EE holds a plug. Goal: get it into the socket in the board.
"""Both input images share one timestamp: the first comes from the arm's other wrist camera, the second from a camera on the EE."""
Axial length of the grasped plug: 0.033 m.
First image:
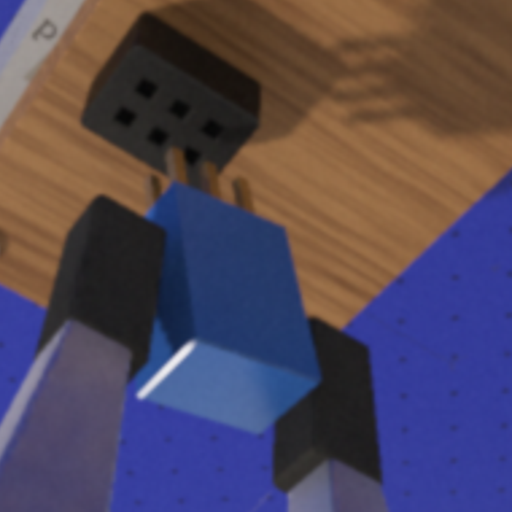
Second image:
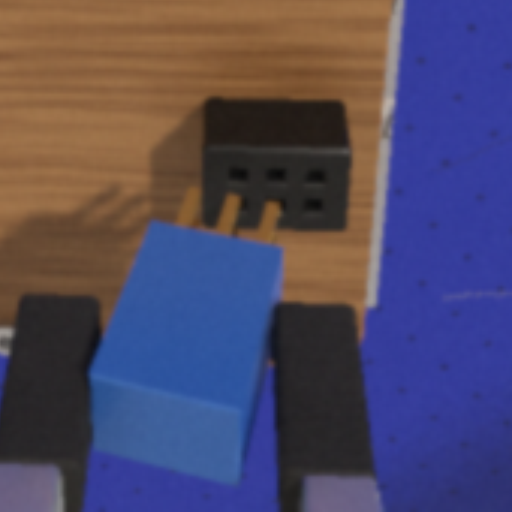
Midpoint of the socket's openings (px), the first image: (169, 124)
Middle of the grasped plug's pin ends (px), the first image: (196, 180)
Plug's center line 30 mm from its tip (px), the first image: (226, 369)
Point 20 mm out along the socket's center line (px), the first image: (155, 214)
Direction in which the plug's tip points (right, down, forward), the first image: [-0.09, -0.71, 0.70]
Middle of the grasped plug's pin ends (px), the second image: (233, 215)
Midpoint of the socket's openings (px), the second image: (275, 192)
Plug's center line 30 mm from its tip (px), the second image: (170, 409)
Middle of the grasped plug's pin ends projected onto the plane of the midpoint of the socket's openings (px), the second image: (233, 181)
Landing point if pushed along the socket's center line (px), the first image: (198, 155)

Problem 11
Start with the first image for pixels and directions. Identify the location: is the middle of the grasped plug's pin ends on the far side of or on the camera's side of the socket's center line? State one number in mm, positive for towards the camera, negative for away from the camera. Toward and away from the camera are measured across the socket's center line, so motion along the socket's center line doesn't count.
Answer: -4

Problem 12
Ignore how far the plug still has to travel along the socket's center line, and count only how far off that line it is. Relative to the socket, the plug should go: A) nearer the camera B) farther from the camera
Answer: A

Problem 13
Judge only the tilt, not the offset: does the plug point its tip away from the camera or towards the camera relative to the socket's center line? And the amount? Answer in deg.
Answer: Towards, 8 deg

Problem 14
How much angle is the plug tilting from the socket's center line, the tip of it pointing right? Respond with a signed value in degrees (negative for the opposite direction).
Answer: -11

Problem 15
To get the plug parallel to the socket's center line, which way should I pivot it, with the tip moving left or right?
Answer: Right

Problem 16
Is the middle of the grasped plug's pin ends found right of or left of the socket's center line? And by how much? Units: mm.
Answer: Right, 4 mm

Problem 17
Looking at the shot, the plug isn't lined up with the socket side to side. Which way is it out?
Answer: Right

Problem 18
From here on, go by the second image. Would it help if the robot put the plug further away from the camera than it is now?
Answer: Yes

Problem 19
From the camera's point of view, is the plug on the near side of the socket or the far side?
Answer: The near side.

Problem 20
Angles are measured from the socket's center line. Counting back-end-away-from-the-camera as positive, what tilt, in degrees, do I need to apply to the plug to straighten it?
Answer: 3 degrees
